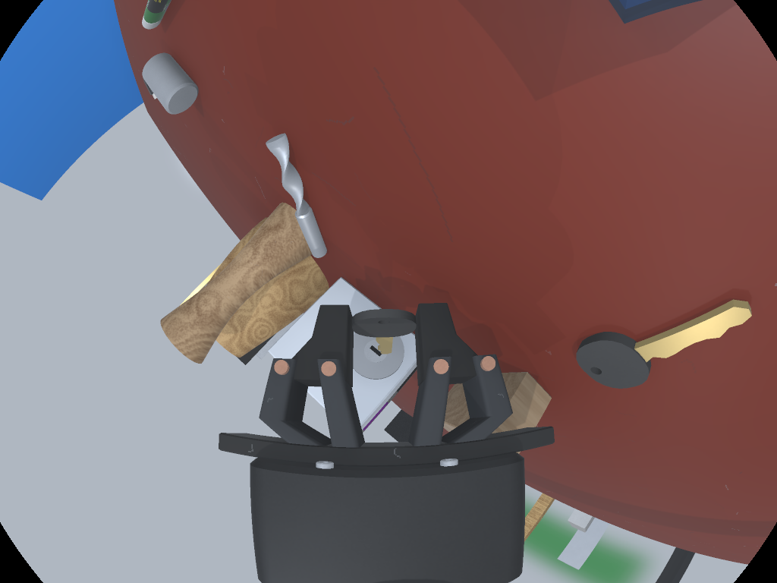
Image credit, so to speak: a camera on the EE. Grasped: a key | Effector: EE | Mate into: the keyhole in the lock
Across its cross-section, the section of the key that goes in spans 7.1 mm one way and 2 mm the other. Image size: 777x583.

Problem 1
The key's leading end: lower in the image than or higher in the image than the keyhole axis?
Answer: Lower
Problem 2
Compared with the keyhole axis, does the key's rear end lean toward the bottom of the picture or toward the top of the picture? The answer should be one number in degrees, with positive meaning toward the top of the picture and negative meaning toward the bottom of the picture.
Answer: -1
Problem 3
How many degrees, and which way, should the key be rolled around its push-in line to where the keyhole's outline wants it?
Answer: 41° clockwise.
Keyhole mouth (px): x=375, y=350
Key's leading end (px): x=384, y=352
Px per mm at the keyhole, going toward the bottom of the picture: 1.7
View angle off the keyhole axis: 15 degrees
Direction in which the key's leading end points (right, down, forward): [-0.01, 0.43, 0.90]
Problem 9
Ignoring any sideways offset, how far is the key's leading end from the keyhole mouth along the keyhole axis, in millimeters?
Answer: Can't tell exactly from nearly end-on: probably 4 to 21 mm. A side view would help.
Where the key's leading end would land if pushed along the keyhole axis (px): x=384, y=357
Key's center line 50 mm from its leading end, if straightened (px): x=383, y=317
